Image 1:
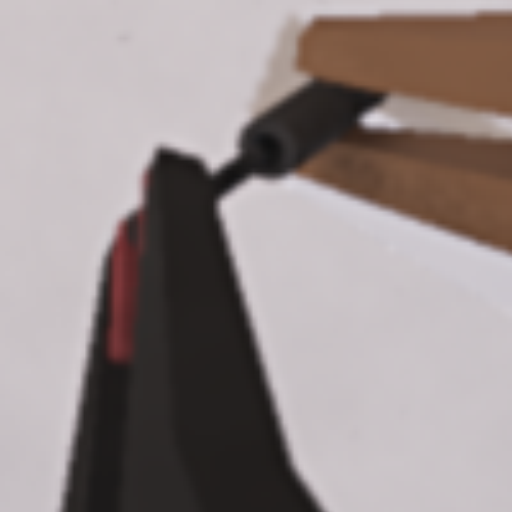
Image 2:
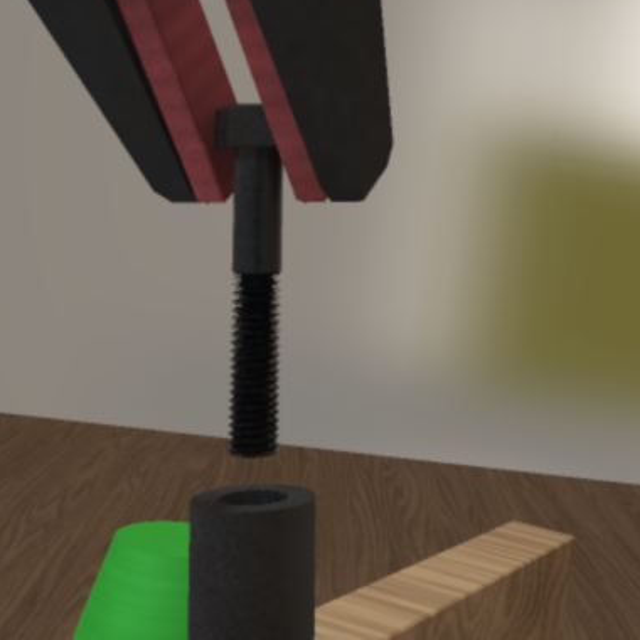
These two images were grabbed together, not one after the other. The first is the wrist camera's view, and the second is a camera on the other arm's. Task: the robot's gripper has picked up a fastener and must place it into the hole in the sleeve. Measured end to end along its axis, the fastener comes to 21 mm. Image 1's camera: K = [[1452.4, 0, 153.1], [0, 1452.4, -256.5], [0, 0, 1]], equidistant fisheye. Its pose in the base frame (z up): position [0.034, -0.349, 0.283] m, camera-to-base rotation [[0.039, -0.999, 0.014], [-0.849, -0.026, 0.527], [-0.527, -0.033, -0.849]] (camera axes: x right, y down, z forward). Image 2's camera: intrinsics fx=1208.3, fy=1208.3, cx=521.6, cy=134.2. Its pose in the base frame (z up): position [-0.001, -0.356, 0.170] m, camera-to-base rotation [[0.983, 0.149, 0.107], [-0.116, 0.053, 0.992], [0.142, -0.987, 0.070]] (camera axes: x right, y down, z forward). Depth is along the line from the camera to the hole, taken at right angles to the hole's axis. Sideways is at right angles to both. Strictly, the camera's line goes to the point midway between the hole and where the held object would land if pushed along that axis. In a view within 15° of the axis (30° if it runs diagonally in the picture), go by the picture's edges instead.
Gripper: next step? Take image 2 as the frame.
It's lined up and straight, so guide it straight in.
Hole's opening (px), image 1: (266, 150)
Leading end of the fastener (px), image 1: (255, 159)
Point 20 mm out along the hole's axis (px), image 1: (163, 222)
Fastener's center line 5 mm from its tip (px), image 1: (230, 176)
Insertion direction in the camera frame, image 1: [0.54, -0.11, 0.83]
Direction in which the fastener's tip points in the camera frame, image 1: [0.54, -0.10, 0.83]
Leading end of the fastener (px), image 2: (253, 453)
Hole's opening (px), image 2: (253, 497)
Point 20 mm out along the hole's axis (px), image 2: (257, 158)
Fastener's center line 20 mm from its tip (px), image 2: (259, 115)
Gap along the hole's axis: 2.6 mm
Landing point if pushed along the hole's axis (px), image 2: (252, 497)
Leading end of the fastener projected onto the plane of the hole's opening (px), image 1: (267, 150)
